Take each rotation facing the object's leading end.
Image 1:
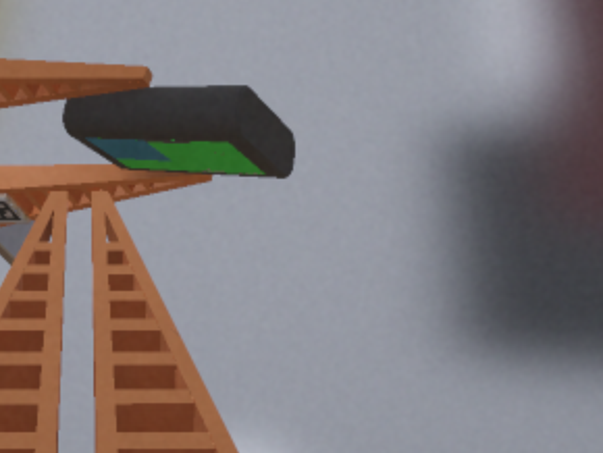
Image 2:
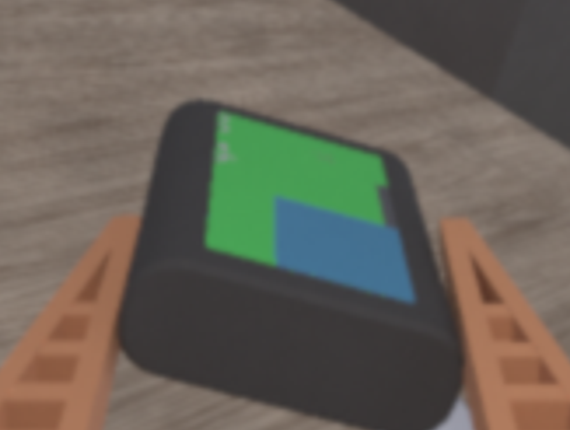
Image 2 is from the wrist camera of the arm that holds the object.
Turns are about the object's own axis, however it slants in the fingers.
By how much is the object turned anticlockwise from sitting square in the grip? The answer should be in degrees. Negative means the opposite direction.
16.7
